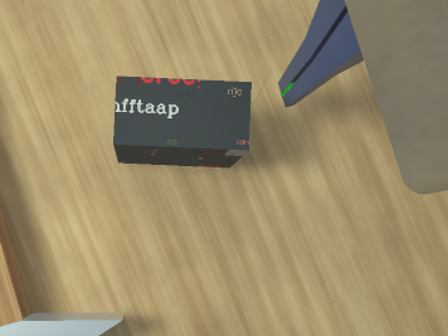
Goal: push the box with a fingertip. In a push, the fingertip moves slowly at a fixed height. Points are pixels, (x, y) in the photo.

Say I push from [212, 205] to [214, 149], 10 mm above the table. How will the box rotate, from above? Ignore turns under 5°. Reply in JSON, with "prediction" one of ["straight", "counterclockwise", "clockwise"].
{"prediction": "counterclockwise"}
